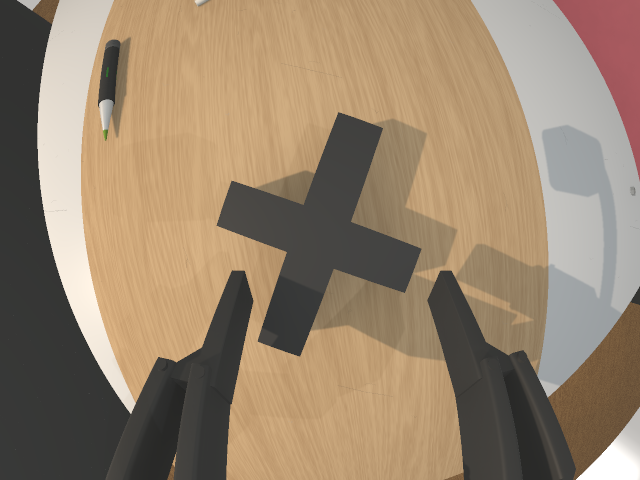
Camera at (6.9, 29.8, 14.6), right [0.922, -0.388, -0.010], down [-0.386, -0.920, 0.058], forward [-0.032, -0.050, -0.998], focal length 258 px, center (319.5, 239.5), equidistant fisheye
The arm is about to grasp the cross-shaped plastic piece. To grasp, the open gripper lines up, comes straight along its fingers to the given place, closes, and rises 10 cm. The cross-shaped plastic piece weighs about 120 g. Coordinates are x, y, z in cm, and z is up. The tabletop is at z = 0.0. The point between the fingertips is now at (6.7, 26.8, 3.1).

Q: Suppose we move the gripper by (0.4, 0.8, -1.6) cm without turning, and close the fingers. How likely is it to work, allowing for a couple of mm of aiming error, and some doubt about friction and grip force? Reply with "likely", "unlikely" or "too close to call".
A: too close to call

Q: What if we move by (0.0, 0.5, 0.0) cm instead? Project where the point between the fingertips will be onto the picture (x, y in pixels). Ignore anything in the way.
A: (340, 279)

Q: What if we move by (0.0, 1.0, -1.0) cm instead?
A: (334, 266)
